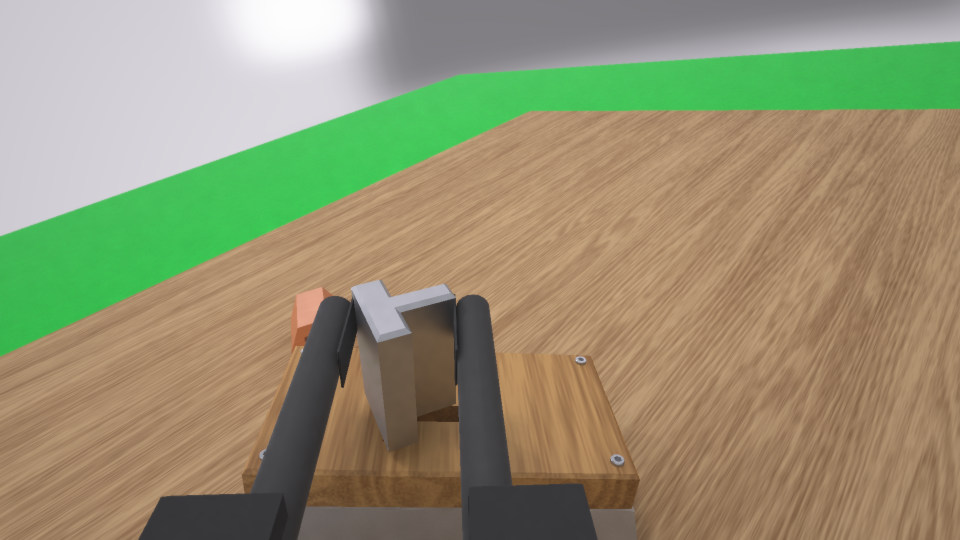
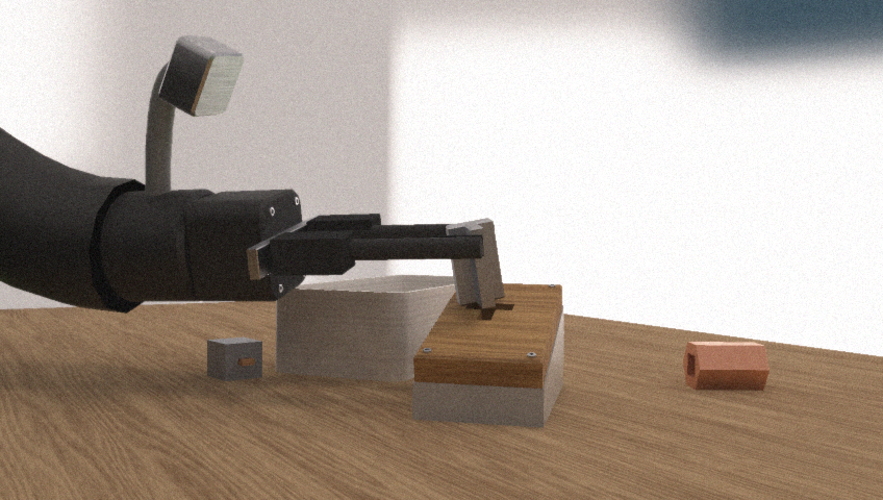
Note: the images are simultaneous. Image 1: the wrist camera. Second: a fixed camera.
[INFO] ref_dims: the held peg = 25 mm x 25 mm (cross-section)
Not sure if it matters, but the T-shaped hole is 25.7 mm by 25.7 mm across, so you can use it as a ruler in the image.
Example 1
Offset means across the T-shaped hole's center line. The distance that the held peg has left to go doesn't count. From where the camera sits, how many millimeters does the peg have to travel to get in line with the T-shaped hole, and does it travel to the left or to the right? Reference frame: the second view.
1.6 mm, to the right
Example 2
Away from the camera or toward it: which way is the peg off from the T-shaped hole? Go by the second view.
away
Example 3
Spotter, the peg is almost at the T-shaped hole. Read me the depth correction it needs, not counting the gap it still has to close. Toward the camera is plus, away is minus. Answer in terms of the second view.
+4.1 mm
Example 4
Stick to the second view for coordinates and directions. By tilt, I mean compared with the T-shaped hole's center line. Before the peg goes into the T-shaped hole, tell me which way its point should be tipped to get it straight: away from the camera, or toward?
Away
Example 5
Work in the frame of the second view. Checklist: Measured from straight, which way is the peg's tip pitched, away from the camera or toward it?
The tip is pitched 5° toward the camera.
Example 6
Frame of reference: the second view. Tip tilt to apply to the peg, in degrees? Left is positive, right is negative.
+7°
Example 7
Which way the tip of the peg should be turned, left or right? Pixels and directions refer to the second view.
It should be turned to the left.
